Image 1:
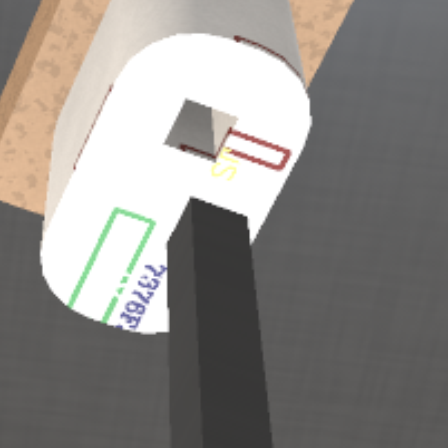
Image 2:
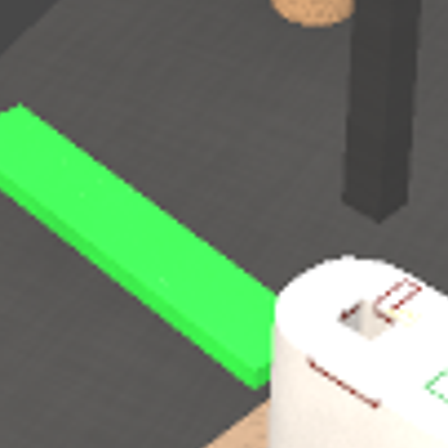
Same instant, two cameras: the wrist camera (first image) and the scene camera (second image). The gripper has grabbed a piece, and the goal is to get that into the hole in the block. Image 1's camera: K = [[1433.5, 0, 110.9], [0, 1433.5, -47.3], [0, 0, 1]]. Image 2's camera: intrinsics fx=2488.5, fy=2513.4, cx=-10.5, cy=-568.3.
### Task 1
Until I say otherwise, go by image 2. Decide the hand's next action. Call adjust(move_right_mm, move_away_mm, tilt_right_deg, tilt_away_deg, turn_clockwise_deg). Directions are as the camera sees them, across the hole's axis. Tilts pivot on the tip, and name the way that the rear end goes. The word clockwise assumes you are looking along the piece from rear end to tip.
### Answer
adjust(0.0, 0.1, 0, 0, 0)
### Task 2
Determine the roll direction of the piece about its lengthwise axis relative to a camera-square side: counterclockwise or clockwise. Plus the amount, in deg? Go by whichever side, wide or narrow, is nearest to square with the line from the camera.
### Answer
Can't tell exactly from this view: probably between 62° clockwise and 28° clockwise. A closer look or another angle would help.
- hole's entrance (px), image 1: (201, 131)
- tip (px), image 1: (206, 228)
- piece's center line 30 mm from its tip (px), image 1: (218, 410)
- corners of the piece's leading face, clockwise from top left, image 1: (190, 194), (247, 214), (222, 261), (166, 241)
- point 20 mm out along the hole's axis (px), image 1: (206, 221)
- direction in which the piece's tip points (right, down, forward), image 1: [0.02, -0.41, 0.91]
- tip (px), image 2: (374, 204)
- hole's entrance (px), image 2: (367, 319)
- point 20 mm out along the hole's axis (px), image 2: (374, 211)
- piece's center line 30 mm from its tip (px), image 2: (385, 34)
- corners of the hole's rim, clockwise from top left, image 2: (333, 318), (362, 296), (400, 319), (371, 342)
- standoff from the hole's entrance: 21.3 mm
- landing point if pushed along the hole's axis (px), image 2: (366, 319)
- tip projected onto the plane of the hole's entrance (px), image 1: (200, 131)
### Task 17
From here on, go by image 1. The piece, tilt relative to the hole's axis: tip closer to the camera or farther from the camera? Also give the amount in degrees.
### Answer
0°
